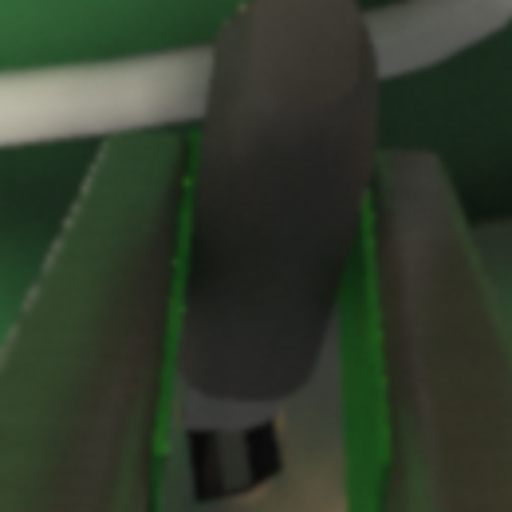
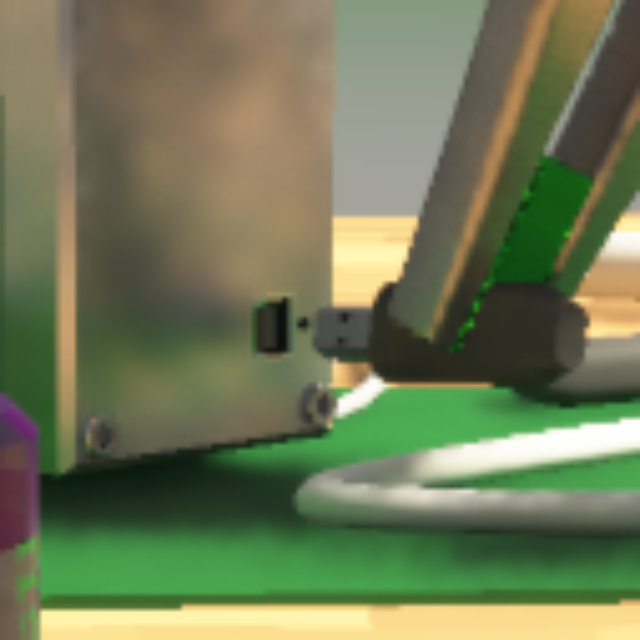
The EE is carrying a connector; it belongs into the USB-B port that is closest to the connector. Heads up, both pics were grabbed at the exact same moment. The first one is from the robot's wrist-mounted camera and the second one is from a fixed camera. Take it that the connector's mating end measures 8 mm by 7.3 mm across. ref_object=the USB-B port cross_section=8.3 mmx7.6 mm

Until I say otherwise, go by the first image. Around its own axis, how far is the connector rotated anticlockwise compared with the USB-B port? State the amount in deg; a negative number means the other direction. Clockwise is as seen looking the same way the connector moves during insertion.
-14
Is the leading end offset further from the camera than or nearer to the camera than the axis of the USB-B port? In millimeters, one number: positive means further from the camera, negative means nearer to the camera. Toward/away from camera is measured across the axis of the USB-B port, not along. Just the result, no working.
0
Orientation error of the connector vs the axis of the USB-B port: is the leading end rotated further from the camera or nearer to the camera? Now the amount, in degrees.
Further, 4°
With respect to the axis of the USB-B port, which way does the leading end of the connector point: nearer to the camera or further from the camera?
Further
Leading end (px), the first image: (234, 380)
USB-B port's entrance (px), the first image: (233, 444)
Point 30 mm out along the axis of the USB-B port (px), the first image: (275, 236)
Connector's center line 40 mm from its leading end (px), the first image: (296, 83)
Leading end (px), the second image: (330, 332)
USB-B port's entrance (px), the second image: (272, 327)
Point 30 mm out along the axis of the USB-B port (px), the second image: (426, 342)
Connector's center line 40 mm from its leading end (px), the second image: (545, 335)
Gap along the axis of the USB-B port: 11 mm
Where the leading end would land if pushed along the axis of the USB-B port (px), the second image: (277, 327)
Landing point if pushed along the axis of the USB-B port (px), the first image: (221, 446)
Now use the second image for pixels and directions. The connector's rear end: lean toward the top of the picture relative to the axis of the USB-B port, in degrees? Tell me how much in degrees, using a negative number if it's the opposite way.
4
